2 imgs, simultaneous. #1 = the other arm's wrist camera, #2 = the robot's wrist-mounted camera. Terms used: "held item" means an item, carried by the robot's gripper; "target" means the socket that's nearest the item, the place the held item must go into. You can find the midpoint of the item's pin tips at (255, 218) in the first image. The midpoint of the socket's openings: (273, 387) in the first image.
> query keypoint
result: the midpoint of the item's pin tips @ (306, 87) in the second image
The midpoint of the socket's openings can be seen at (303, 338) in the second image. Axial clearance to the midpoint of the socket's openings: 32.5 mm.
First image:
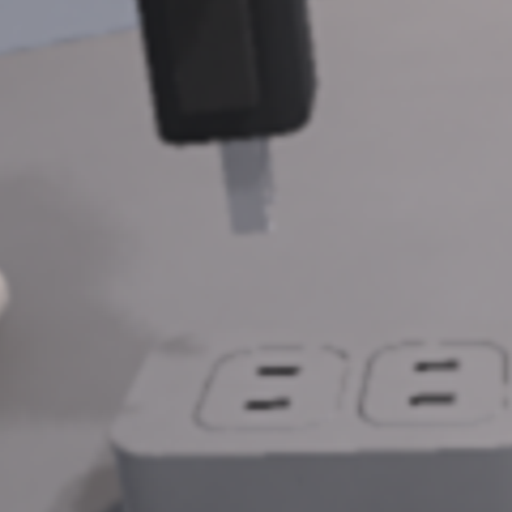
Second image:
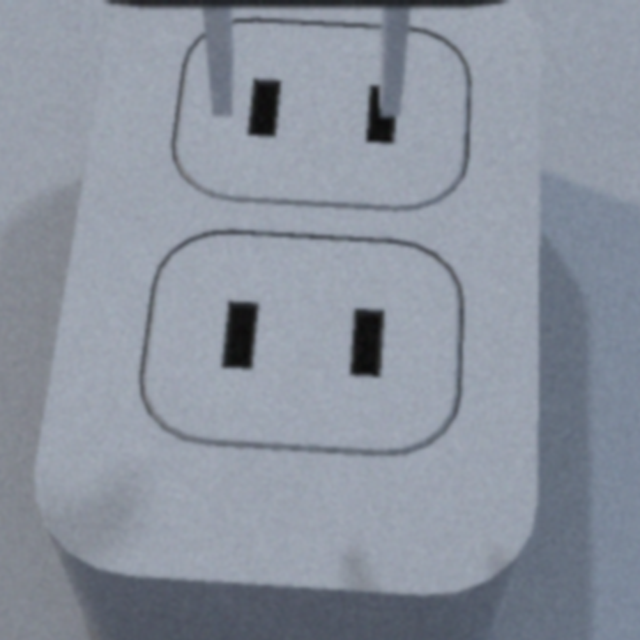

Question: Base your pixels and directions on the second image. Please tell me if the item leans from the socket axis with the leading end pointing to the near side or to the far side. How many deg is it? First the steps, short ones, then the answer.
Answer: If it were straight, the item would be seen about 44° from end-on
It's seen about 43° from end-on
Its back end leans 44 - 43 = 1° to the near side, so its leading end points to the far side
Answer: far side, 1 degree
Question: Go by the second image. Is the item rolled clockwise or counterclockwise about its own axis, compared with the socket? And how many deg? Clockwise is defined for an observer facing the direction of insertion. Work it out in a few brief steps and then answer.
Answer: Across its leading end, its midline runs from (213, 87) to (399, 87)
Matched to the socket, that would run from (214, 82) to (399, 92)
So it's rolled about 4° counterclockwise
Answer: counterclockwise, 4 degrees
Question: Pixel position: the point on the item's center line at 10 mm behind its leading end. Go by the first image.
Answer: (247, 163)
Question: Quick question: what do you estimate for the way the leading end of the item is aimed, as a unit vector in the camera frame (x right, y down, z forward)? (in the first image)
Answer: [0.11, 0.89, 0.43]
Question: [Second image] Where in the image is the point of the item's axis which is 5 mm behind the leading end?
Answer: (306, 36)
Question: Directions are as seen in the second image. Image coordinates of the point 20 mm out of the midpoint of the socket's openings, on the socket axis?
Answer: (303, 204)
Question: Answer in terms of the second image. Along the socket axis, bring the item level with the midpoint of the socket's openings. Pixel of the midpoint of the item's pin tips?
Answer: (306, 331)
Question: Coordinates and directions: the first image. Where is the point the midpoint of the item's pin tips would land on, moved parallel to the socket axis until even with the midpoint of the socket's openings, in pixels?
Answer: (277, 387)
